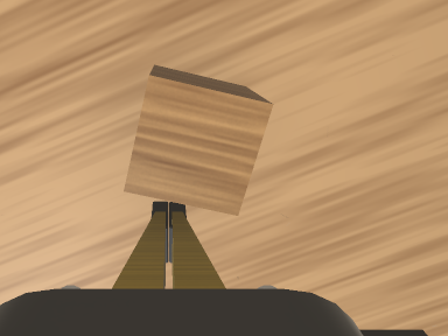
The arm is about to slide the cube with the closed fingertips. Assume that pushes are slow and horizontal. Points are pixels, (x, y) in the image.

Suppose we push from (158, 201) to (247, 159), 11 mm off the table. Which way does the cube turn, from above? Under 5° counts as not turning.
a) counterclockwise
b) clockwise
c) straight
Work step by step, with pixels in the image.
In the image, it goes mostly right.
The center of mass is at (192, 132). Projected to the push's height, it's at (190, 127).
The push's line passes below the center of mass.
Pushing right, below the center of mass, turns it counterclockwise.
Answer: a
